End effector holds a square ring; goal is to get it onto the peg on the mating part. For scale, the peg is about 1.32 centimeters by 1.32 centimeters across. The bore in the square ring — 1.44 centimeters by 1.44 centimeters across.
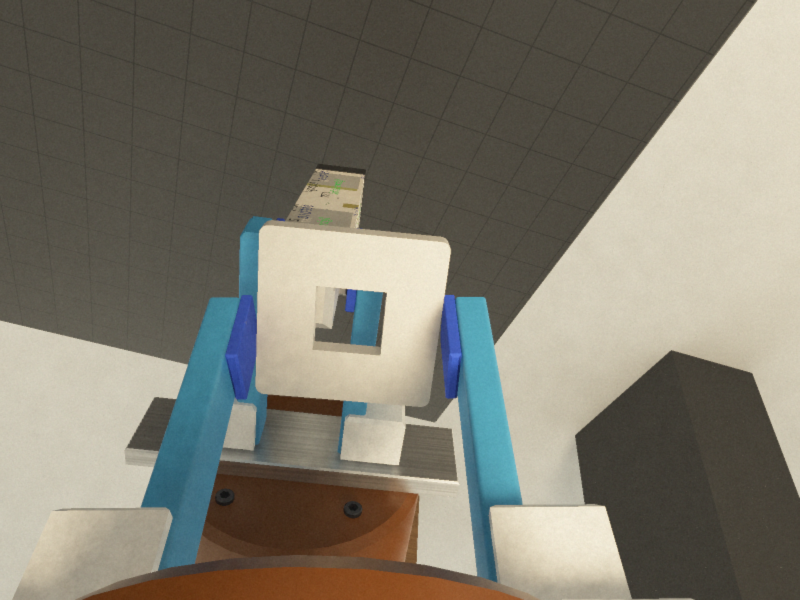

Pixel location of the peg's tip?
(302, 301)
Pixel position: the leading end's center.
(350, 313)
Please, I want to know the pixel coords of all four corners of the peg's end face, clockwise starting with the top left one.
(282, 279), (325, 284), (322, 323), (279, 319)
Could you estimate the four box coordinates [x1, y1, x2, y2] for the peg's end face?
[279, 279, 325, 323]
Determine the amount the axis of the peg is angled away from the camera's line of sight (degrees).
23°
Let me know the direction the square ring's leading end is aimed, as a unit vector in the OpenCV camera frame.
[-0.02, -0.37, 0.93]
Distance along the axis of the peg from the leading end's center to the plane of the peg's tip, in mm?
1.5 mm
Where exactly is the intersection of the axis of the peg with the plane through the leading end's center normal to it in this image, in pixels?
(301, 304)
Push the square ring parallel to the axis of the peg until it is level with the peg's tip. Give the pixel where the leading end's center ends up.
(350, 310)
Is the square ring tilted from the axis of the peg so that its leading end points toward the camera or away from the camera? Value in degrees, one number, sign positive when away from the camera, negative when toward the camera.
0
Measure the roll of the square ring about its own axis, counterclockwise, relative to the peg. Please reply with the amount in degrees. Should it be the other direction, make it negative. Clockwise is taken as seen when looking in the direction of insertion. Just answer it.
1
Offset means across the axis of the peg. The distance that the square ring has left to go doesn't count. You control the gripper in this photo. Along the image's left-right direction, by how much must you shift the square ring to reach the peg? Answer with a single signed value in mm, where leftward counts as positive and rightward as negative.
+10.4 mm
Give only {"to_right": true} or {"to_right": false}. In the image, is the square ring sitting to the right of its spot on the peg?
{"to_right": true}
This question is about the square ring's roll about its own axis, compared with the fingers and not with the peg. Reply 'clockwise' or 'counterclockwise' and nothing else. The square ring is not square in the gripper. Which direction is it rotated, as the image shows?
clockwise
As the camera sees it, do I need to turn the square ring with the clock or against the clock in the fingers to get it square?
against
